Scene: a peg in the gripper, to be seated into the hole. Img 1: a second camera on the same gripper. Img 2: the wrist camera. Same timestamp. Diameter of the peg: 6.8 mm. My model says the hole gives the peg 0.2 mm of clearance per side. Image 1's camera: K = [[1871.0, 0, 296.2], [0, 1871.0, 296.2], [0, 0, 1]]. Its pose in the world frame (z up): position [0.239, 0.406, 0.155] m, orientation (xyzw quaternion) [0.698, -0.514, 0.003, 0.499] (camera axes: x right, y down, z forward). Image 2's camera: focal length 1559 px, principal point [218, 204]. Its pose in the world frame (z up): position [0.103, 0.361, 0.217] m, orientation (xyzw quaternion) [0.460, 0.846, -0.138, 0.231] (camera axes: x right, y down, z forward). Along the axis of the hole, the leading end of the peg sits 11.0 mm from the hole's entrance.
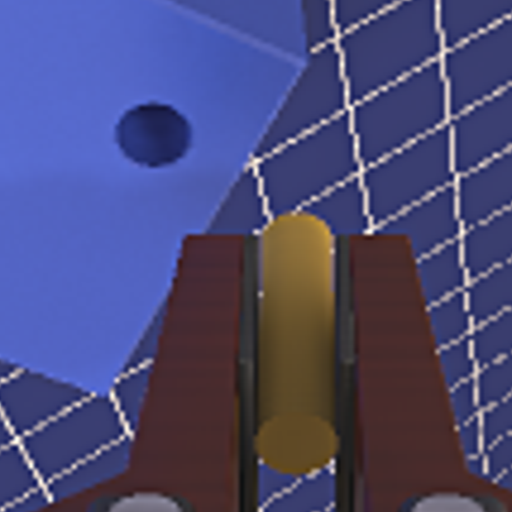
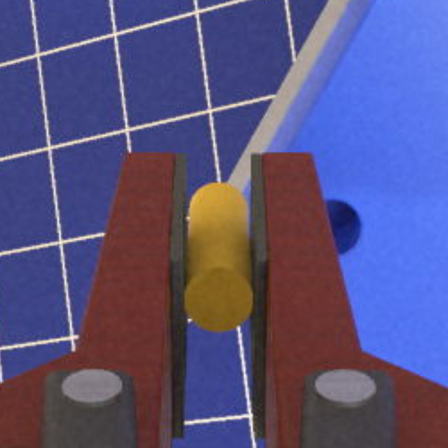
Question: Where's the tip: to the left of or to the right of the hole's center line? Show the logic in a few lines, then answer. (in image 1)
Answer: Tip at [296, 241], hole at [153, 137]
Gap along the axis ≈ 11.0 mm
Pushed straight in, it lands at [290, 178]
Its miss has a component of 134.7 px to the right
Scale that way ≈ 10.1 px/mm
Offset = 134.7 / 10.1 = 13.3 mm
=> Right
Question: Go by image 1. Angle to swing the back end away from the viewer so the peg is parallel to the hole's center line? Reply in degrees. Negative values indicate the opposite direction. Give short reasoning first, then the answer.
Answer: If it were straight, the peg would be seen about 35° from end-on
It's seen about 34° from end-on
Its back end leans 35 - 34 = 1° toward the viewer, so its tip points away from the viewer
=> 1
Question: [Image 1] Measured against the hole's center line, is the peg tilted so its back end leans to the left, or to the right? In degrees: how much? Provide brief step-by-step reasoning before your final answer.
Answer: Tip at [296, 241]
20 mm back along its center line: [296, 370]
If it were straight, that would be at [309, 374]
The difference has a component of 12.9 px to the left
At about 11.52 px/mm, that's 12.9 / 11.52 = 1.1 mm
Its back end leans asin(1.1 / 20) = 3° that way, so its tip points to the right
=> Left, 3°
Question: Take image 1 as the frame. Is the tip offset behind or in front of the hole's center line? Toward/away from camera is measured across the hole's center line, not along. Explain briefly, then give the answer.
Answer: Image 1: tip at [296, 241], hole at [153, 137]
Image 2: tip at [218, 210], hole at [332, 228]
Let g be the gap along the axis, d the offset away from image 1's camera, and s the offset to the right in image 1
s ≈ 13.3 mm
In image 1 it looks 9.7 mm out along the axis: 0.53 g + 0.85 d - 0.06 s = 9.7
In image 2 it looks -2.8 mm out along the axis: 0.28 g - 0.96 d - 0.05 s = -2.8
Solving: g = 11.1 mm, d = 5.5 mm
=> Behind
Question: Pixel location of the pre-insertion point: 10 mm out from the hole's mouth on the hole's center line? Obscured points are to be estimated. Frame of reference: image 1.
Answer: [153, 194]
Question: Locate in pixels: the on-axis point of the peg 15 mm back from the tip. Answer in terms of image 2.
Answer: [218, 251]
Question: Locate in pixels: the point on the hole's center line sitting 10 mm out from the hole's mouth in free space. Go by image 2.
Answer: [333, 253]
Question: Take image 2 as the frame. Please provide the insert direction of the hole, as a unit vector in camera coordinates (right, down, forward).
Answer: [0.06, -0.27, 0.96]
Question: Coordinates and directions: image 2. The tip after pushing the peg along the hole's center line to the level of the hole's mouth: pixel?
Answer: [223, 185]
